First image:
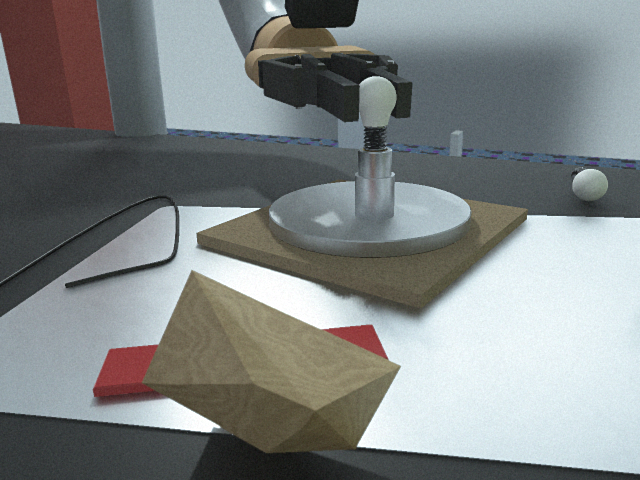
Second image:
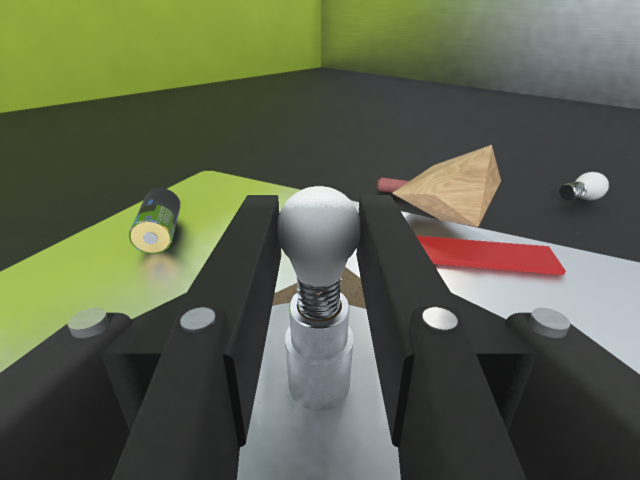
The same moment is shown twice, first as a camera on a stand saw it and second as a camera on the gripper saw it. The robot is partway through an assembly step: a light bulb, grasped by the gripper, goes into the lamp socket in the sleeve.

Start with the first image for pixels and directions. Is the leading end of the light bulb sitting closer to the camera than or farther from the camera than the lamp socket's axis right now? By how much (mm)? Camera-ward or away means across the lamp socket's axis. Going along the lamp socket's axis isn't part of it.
0.4 mm farther
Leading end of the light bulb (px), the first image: (375, 148)
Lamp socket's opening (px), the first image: (375, 149)
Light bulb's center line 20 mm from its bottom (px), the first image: (375, 114)
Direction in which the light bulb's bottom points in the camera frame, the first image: [0.03, 0.93, 0.36]
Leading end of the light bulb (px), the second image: (318, 305)
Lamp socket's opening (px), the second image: (319, 304)
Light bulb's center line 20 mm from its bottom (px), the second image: (318, 255)
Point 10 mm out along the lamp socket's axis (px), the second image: (319, 281)
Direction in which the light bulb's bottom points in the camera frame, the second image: [0.00, 0.84, 0.54]
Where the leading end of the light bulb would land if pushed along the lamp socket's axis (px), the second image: (318, 305)
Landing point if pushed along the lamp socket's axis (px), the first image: (375, 149)
